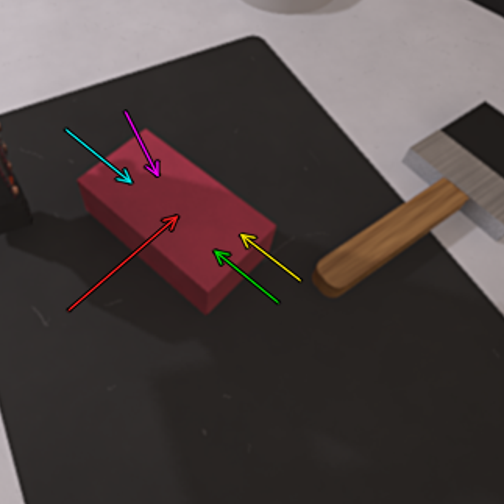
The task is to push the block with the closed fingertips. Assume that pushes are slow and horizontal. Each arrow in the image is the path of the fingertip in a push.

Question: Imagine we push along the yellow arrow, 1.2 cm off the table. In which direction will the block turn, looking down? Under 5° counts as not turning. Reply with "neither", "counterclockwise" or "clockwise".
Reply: counterclockwise
